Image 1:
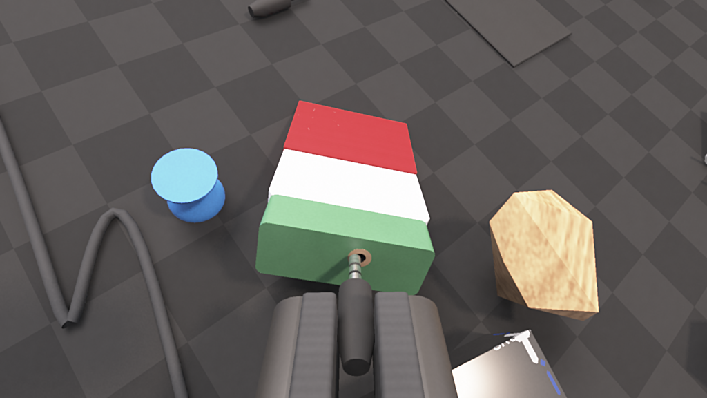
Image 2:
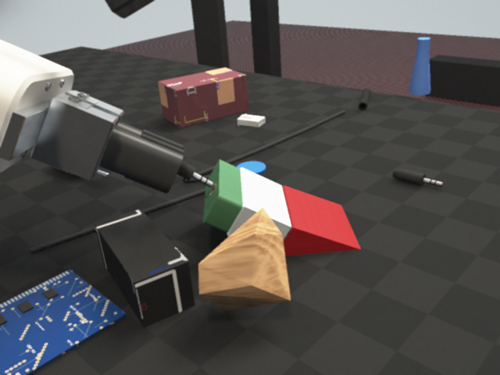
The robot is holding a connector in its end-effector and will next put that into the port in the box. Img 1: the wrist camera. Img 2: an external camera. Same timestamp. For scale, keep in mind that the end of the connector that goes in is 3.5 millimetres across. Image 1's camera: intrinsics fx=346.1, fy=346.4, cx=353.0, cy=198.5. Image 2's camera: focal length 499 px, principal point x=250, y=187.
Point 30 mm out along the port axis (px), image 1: x=361, y=346
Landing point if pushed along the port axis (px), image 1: x=354, y=255
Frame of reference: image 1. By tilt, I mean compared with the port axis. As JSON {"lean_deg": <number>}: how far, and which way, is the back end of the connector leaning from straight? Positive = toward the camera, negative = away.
{"lean_deg": 5}
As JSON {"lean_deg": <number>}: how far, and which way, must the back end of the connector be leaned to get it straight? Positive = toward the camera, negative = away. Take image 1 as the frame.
{"lean_deg": -5}
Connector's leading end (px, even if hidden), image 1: x=354, y=257
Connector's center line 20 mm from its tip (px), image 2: x=183, y=169
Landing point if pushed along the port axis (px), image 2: x=214, y=186
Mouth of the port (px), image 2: x=213, y=188
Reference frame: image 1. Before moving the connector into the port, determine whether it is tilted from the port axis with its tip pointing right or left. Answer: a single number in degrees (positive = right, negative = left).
0
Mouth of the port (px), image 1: x=359, y=258
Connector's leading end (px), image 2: x=212, y=185
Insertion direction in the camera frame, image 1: [0.00, -0.55, 0.83]
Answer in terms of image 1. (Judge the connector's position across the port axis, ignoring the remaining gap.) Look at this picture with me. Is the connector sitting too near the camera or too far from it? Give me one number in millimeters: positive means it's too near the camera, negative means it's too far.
+1.3 mm
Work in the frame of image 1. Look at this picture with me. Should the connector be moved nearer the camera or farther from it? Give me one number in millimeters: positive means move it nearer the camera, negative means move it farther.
-1.3 mm
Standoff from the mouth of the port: 1.3 mm
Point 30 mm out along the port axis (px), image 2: x=167, y=168
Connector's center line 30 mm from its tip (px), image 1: x=356, y=340
